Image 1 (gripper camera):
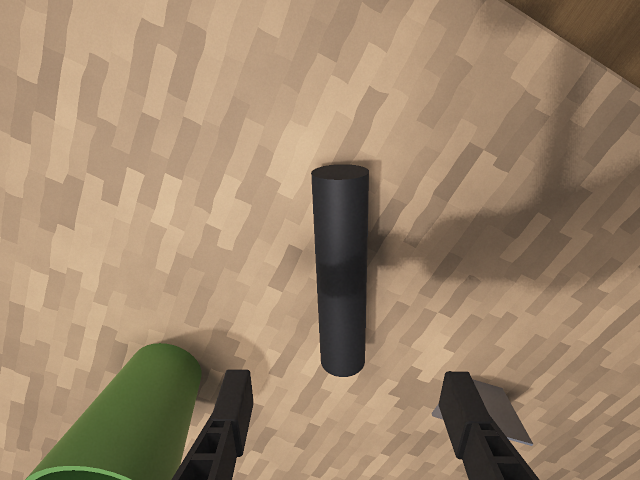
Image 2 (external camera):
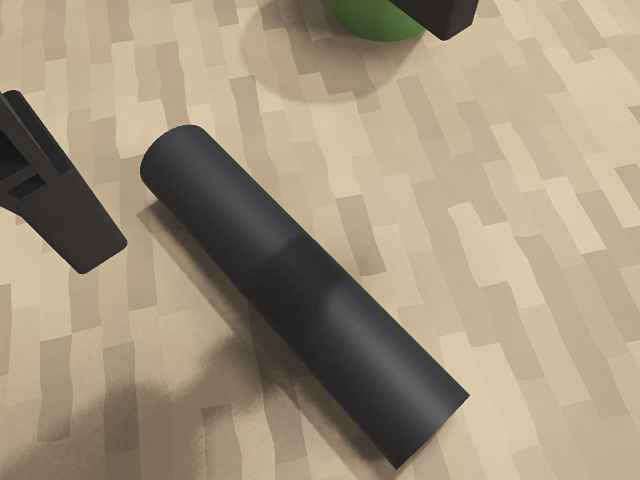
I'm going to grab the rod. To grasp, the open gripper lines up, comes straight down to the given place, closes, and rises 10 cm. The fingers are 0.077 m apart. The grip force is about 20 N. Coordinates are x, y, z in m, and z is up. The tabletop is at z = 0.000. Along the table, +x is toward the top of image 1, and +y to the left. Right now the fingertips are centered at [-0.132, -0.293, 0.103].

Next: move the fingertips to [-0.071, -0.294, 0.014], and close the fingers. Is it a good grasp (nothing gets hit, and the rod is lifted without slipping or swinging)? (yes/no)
yes

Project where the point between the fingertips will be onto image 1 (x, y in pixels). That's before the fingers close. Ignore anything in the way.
[341, 180]

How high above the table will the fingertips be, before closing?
0.014 m

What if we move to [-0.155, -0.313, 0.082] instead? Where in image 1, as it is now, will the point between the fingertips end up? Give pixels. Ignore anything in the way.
[383, 387]

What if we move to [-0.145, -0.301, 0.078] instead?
[359, 365]
